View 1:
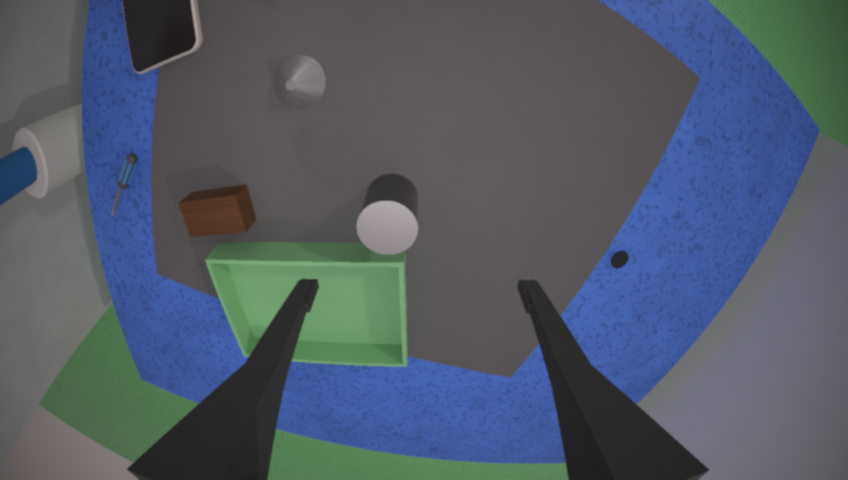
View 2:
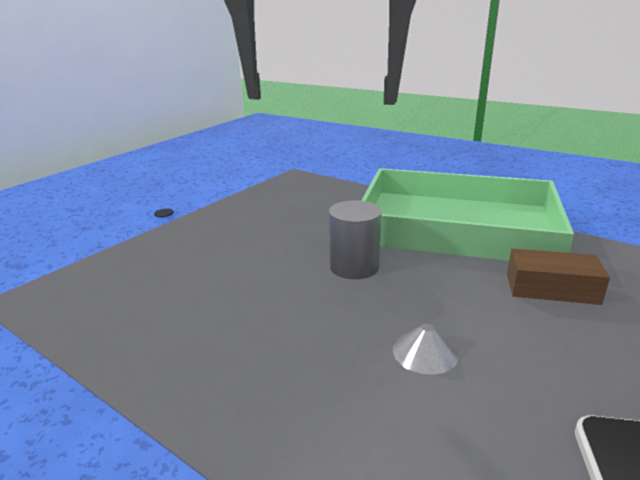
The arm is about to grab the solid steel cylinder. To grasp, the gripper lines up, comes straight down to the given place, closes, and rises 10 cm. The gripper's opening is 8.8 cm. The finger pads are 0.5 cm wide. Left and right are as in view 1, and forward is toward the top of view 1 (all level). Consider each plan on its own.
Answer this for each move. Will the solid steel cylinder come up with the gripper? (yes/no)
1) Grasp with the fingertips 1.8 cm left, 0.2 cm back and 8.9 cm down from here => no
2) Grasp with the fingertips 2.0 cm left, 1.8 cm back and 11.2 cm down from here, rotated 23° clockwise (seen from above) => yes
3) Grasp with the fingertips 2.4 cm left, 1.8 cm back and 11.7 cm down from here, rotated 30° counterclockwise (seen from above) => yes
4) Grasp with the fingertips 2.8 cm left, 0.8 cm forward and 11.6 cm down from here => no
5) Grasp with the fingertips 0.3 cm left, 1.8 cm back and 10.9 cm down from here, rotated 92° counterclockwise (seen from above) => no
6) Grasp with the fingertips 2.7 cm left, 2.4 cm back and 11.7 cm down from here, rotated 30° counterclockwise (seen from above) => yes
